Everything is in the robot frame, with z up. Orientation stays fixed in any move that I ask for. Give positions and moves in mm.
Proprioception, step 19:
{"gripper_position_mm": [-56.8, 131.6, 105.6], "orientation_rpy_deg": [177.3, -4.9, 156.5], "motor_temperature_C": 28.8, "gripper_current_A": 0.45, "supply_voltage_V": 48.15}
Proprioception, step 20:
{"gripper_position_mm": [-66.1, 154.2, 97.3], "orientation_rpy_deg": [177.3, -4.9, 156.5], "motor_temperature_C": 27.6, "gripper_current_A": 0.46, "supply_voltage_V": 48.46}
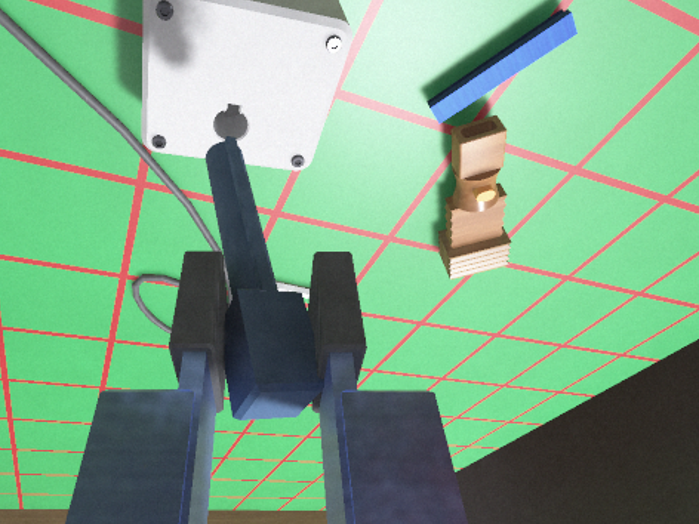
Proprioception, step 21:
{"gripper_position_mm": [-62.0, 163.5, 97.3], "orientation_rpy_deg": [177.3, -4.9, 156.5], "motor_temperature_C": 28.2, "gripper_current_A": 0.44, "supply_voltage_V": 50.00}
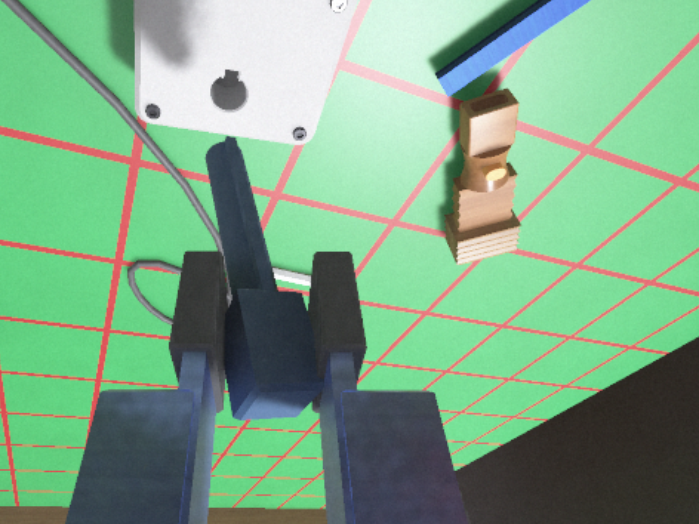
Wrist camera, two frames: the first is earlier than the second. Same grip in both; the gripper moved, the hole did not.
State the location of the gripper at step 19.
[-56.8, 131.6, 105.6]

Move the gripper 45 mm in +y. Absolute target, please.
[-62.0, 208.5, 97.3]

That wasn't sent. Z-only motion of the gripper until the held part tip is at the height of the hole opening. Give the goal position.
[-62.0, 163.5, 66.4]
